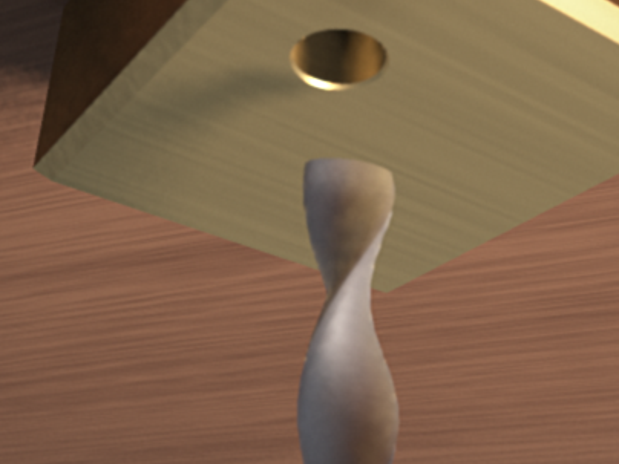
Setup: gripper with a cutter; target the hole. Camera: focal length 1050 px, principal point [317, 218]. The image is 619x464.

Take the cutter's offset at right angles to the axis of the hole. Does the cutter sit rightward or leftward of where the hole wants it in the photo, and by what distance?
Rightward, 1.1 mm

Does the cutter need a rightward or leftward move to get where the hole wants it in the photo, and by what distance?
Leftward, 1.1 mm

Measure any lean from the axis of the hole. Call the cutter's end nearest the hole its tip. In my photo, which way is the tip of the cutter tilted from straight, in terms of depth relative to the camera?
Toward the camera
